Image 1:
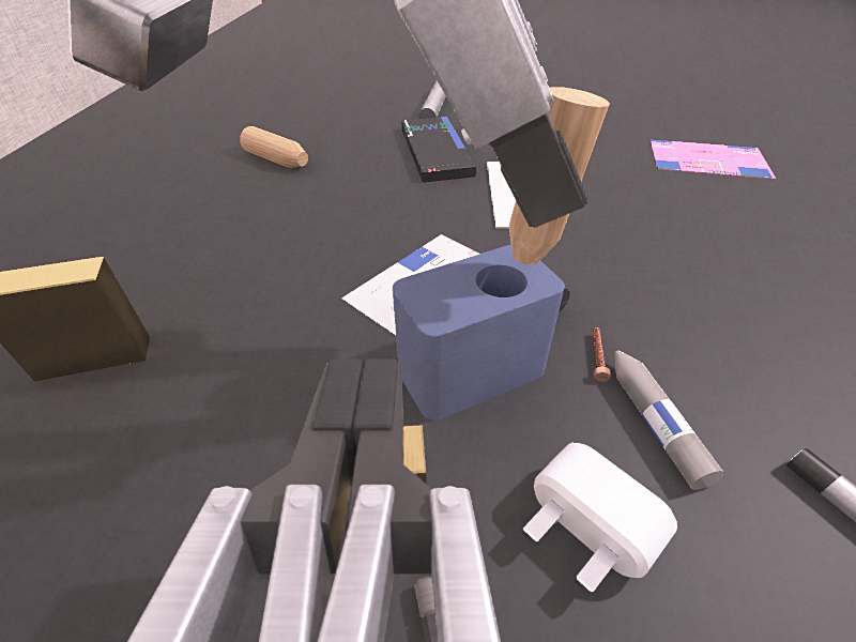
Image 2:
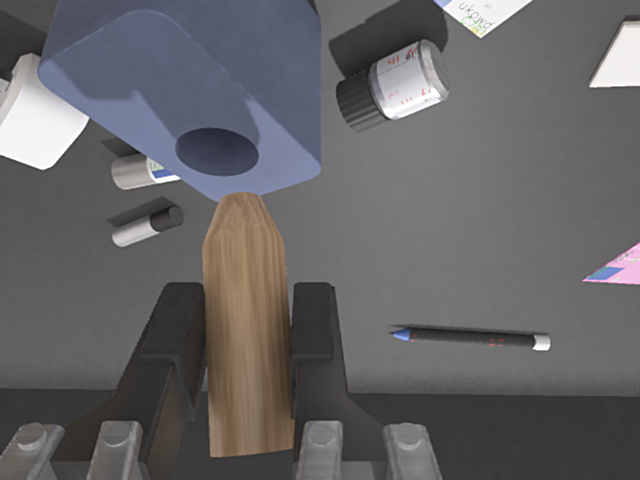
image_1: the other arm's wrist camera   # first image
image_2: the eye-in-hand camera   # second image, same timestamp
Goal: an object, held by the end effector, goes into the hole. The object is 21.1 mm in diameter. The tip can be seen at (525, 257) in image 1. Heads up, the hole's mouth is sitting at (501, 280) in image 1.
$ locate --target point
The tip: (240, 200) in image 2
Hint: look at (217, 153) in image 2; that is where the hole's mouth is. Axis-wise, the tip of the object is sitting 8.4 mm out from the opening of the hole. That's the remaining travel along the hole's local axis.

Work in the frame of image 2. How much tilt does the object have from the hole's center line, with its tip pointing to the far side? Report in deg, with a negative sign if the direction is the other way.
-8
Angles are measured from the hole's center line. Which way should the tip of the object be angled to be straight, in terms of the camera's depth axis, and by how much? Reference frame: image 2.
Away from the camera, 8°
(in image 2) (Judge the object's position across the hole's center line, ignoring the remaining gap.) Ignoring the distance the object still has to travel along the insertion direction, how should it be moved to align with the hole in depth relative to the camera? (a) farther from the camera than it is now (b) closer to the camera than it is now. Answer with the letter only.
b
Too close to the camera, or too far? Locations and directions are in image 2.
Too far.
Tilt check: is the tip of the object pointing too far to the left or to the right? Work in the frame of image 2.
left
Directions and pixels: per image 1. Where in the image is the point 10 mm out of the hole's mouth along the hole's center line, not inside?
(503, 261)
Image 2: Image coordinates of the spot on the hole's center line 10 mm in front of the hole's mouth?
(214, 186)
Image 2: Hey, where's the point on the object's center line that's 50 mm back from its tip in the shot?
(252, 392)
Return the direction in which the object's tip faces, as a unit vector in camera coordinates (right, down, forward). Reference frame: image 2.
[-0.10, -0.95, 0.29]
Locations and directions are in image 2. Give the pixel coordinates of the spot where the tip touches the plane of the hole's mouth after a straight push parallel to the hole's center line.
(242, 173)
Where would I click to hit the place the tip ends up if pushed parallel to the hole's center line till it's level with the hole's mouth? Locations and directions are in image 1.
(523, 273)
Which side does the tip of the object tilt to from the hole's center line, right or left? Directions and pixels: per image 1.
Left
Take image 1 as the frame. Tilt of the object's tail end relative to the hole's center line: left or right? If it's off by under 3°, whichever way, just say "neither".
Right
